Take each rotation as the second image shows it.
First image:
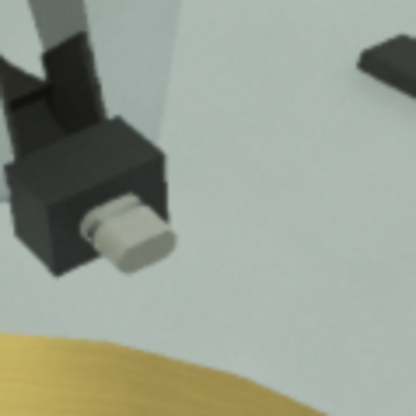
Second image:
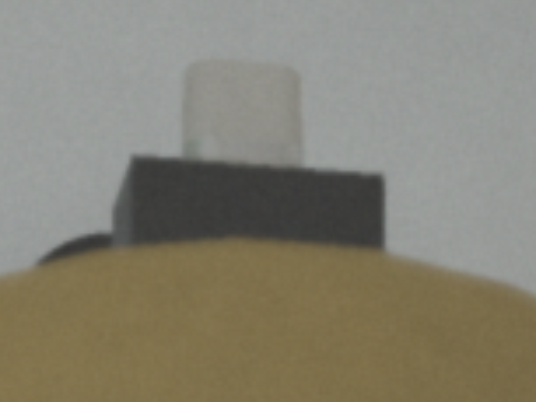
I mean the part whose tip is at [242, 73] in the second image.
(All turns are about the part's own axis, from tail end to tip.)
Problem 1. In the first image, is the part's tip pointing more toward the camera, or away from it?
Toward
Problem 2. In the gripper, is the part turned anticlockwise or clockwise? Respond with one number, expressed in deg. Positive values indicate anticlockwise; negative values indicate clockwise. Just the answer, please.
-12
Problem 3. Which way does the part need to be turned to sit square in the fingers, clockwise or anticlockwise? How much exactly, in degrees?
12° anticlockwise
